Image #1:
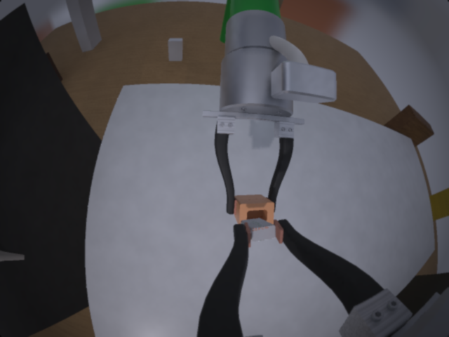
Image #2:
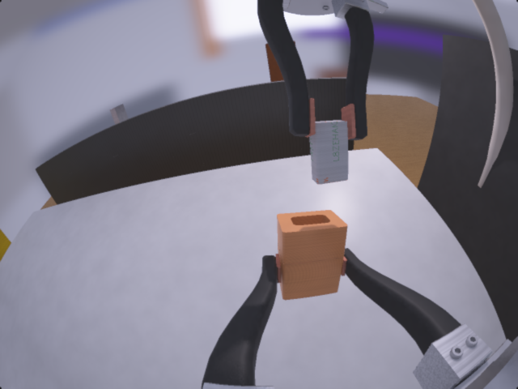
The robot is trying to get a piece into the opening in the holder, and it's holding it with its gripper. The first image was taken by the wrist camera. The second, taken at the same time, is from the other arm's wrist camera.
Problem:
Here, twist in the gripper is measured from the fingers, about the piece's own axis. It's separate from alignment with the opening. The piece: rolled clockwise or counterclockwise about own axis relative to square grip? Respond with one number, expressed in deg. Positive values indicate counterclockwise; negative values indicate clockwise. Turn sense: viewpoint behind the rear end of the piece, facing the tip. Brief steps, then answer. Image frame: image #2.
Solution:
Across its tip, its midline runs from x=314, y=181 to x=344, y=177
Square in the fingers, that would run from x=314, y=181 to x=345, y=177
So it's rolled about 1° counterclockwise
Final answer: 1

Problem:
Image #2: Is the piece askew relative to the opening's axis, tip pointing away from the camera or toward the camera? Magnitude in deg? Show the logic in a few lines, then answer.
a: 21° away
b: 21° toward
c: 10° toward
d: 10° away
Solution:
If it were straight, the piece would be seen about 80° from end-on
It's seen about 70° from end-on
Its rear end leans 80 - 70 = 10° toward the camera, so its tip points away from the camera
Final answer: d

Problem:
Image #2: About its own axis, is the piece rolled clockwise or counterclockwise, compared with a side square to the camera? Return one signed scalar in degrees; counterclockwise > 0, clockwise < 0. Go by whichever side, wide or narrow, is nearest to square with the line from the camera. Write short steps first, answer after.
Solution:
Across its tip, its midline runs from x=314, y=181 to x=344, y=177
Square to the camera, that would run from x=313, y=179 to x=346, y=179
So it's rolled about 23° counterclockwise
Final answer: 23

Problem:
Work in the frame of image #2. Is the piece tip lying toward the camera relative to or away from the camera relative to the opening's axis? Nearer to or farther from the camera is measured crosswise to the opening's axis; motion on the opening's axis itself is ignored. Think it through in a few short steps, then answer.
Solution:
Image #2: tip at x=330, y=179, opening at x=310, y=219
Image #1: tip at x=251, y=224, opening at x=257, y=216
Let g be the gap along the axis, d the offset away from image #2's camera, and s the offset to the right in image #2
s ≈ 10.0 mm
In image #2 it looks 20.8 mm out along the axis: 0.93 g + 0.37 d - 0.02 s = 20.8
In image #1 it looks -8.3 mm across the axis (right is positive): -0.84 d - 0.55 s = -8.3
Solving: g = 21.3 mm, d = 3.3 mm
Final answer: Away

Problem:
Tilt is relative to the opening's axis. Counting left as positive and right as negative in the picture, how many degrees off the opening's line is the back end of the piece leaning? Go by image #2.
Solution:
2°

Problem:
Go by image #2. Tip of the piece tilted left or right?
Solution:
Right
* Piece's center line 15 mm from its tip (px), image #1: x=256, y=228
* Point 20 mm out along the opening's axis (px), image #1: x=262, y=223
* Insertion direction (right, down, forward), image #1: [-0.06, -0.03, 1.00]
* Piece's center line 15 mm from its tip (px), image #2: x=329, y=151
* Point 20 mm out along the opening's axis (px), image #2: x=310, y=182
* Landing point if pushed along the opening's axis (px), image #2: x=328, y=218
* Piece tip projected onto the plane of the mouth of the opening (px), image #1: x=246, y=217

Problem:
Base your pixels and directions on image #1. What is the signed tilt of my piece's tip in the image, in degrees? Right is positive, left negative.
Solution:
-5°

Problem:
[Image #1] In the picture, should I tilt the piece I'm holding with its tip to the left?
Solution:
No
